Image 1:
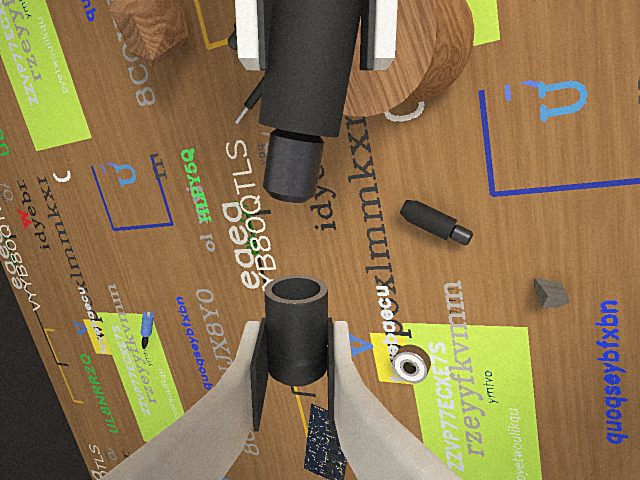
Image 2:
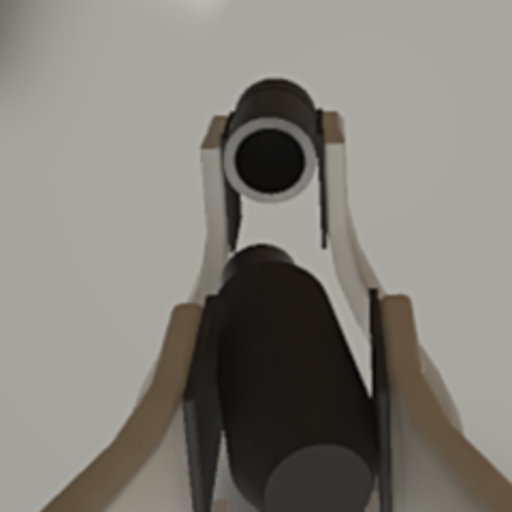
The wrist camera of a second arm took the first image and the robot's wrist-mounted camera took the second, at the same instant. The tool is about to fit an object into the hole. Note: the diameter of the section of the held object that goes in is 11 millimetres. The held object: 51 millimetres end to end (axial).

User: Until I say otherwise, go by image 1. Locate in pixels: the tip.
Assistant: [287, 197]

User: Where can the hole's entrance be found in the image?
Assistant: [296, 288]

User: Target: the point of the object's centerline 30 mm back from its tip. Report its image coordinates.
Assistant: [312, 43]

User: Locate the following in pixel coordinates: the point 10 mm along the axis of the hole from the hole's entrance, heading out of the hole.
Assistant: [295, 249]

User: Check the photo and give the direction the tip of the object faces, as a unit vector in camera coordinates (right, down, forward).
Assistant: [-0.17, 0.94, 0.29]

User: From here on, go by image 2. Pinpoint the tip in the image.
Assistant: [258, 274]

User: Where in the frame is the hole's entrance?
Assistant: [270, 161]

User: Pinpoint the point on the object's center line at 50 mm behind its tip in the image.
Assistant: [316, 485]

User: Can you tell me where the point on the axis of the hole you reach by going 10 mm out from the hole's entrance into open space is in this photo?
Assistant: [266, 185]

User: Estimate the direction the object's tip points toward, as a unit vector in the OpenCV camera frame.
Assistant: [-0.21, -0.27, 0.94]

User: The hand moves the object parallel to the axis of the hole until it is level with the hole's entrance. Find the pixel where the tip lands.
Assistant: [267, 204]

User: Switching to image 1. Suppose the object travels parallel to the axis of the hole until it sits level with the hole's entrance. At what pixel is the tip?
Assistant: [290, 303]

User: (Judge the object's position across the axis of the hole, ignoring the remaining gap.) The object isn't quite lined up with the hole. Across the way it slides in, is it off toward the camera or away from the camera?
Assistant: toward

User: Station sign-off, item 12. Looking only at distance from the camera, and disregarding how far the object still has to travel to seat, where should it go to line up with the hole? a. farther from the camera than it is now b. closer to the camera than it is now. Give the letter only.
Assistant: a

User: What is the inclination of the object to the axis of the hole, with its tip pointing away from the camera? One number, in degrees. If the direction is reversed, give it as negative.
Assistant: -3

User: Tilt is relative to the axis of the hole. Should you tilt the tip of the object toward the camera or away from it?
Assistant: away

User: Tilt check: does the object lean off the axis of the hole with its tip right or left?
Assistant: Left
